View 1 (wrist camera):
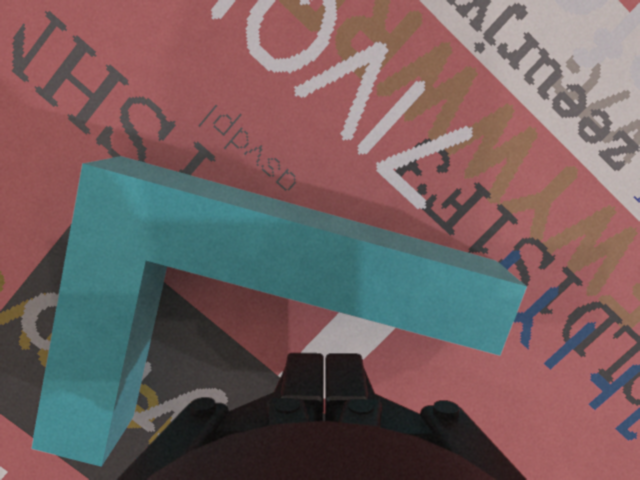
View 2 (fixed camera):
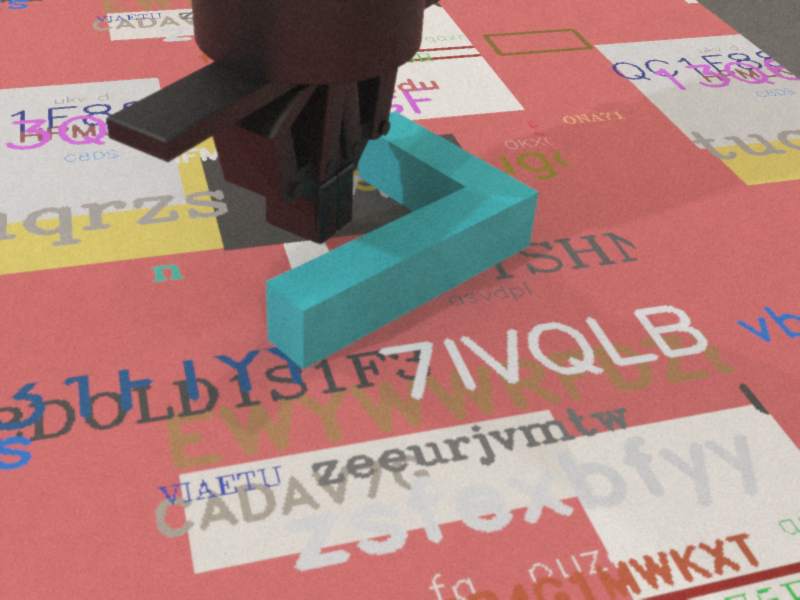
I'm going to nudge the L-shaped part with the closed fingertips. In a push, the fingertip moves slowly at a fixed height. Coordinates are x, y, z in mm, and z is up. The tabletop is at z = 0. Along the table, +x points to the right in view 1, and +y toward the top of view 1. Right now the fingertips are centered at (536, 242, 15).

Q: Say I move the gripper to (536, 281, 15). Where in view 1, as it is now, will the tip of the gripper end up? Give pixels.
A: (326, 228)

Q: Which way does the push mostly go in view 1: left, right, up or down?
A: up

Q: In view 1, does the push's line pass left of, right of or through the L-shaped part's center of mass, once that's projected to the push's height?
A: Right of it

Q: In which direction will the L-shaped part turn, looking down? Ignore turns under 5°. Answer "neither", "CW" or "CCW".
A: CCW

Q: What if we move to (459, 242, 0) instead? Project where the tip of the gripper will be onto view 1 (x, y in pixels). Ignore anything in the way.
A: (26, 364)
